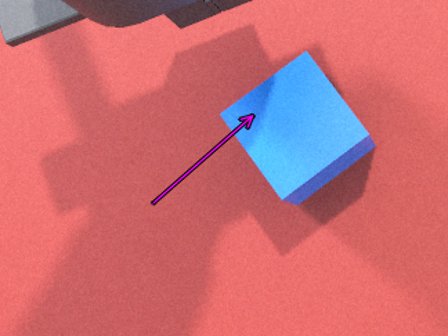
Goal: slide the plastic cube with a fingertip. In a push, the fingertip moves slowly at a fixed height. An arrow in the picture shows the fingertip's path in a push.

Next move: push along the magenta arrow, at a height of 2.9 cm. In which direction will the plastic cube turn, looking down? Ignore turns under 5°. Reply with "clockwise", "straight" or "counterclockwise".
clockwise
